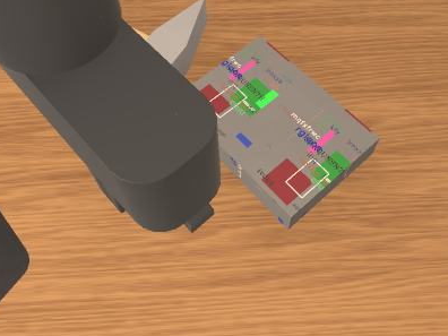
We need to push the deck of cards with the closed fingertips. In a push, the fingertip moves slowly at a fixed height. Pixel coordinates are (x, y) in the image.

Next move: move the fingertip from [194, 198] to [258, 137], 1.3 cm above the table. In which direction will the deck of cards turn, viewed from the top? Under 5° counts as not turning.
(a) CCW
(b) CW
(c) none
c
